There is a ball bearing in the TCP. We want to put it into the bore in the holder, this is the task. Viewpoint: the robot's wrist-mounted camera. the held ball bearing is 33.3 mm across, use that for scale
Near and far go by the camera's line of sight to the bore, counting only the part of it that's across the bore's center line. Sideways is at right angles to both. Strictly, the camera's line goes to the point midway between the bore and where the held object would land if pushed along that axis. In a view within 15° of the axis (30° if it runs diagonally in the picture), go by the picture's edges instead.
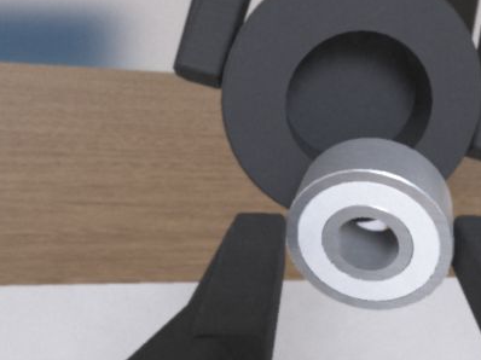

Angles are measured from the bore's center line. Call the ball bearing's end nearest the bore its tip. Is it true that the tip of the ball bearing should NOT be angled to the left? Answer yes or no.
no
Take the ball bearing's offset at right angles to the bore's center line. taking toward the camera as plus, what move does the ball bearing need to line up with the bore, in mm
+19 mm
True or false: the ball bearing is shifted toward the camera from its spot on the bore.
False
